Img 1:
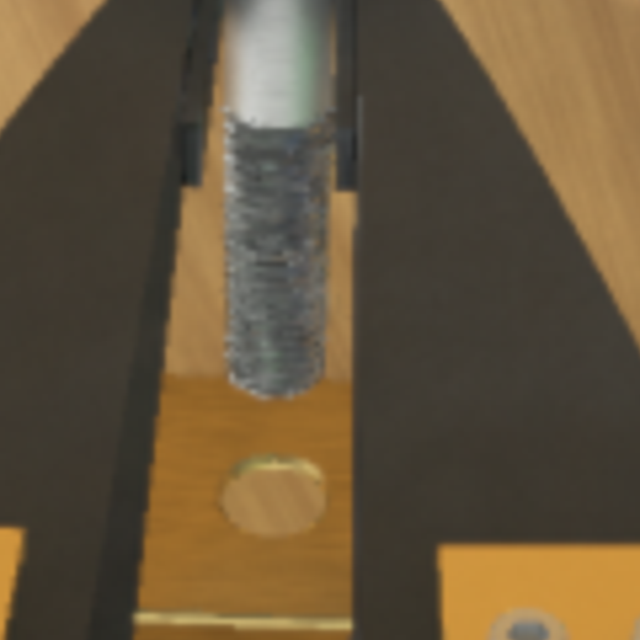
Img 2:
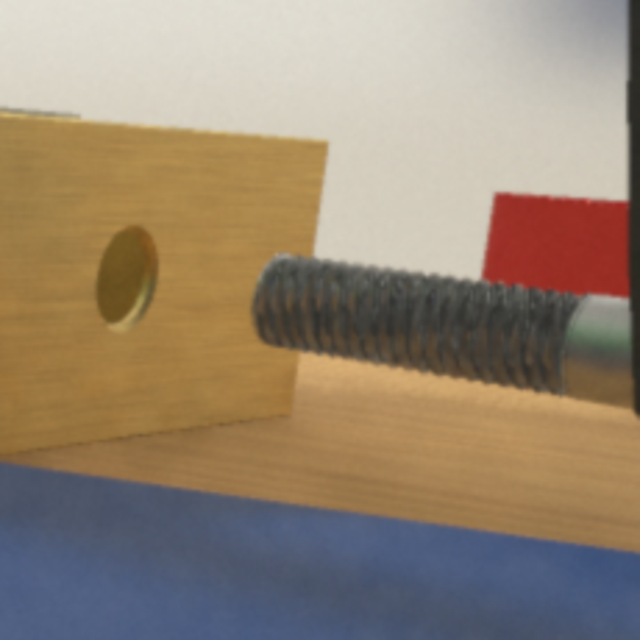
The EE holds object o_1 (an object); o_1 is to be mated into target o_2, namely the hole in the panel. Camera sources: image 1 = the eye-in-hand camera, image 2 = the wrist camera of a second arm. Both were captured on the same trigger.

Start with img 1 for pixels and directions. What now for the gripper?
It's lined up and straight, so push it straight in.
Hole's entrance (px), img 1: (273, 494)
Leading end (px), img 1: (274, 366)
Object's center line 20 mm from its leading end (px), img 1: (276, 231)
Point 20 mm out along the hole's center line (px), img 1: (274, 375)
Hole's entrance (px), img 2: (127, 278)
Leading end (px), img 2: (274, 299)
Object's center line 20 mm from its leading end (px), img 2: (428, 323)
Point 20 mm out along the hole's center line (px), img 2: (262, 299)
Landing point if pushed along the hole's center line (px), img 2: (128, 277)
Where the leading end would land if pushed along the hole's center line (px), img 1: (273, 495)
